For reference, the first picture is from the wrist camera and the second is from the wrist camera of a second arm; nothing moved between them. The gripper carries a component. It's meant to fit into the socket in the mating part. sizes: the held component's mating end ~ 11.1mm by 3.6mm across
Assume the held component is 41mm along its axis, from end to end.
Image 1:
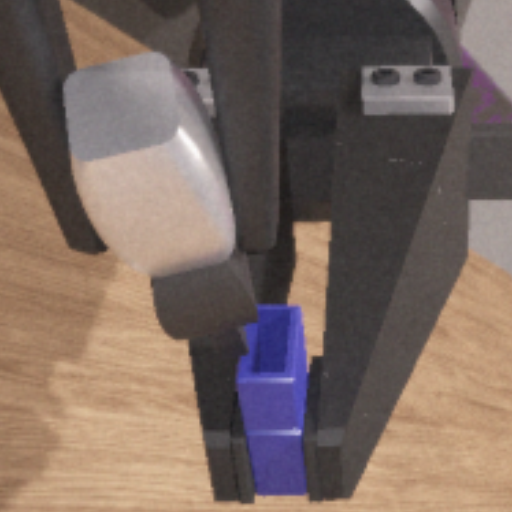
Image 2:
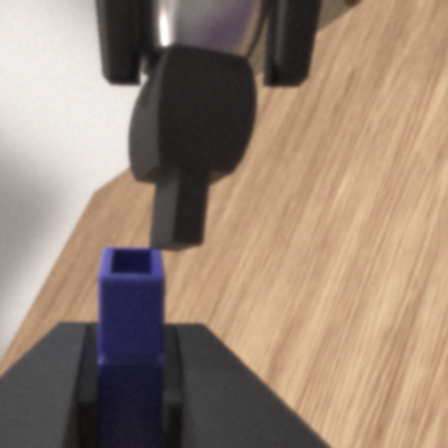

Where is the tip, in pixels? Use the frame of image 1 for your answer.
(230, 323)

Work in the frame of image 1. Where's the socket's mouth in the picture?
(269, 340)

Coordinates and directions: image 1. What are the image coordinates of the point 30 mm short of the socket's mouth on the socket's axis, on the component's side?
(239, 136)

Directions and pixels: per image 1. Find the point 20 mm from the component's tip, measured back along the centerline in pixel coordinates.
(185, 233)

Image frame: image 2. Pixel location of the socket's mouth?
(132, 260)

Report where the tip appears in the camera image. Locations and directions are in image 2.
(174, 247)

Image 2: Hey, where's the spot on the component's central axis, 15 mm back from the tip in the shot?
(187, 119)

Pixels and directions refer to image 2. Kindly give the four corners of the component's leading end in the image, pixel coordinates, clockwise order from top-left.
(149, 248), (171, 241), (202, 245), (176, 252)

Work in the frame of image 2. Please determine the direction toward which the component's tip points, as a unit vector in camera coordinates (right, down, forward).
[-0.10, 0.99, 0.00]

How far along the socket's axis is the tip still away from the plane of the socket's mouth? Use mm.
2.0 mm

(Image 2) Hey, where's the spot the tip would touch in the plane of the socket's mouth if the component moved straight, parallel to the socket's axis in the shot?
(173, 263)

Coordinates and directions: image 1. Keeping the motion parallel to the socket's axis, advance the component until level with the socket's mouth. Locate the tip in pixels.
(232, 334)

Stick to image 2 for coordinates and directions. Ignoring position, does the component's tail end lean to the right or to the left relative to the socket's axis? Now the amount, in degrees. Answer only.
5° right

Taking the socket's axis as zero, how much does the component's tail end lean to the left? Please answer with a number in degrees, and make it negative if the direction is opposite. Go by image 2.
-5

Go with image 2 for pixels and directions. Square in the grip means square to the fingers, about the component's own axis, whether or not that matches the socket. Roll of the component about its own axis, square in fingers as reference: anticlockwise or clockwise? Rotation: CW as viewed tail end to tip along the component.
Anticlockwise

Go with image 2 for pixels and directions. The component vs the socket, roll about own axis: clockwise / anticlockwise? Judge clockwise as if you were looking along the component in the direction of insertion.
Anticlockwise

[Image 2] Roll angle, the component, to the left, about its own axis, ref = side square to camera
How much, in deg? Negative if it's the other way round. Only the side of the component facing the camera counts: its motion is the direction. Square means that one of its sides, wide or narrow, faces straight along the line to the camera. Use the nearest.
-15

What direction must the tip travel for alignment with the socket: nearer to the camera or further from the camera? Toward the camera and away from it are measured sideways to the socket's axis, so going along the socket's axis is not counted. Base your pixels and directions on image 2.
Further

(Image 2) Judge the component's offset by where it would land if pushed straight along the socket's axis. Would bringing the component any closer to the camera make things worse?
Yes

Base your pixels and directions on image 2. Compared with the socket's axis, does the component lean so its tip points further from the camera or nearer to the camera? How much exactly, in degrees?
19° nearer

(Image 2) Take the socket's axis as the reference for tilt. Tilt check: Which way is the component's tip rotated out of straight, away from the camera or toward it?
The tip is rotated 19° toward the camera.

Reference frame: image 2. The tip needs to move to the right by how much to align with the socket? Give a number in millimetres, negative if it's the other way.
-4.9

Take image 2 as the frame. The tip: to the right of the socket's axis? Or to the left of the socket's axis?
Right
